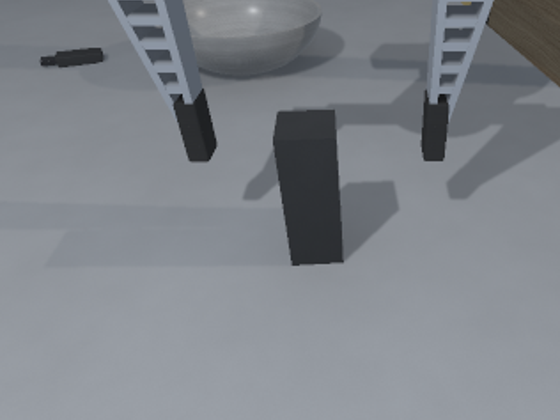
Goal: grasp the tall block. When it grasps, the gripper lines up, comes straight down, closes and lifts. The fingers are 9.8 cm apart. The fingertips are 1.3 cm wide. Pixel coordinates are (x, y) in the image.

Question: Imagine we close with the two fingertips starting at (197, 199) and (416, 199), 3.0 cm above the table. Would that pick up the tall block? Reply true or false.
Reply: true
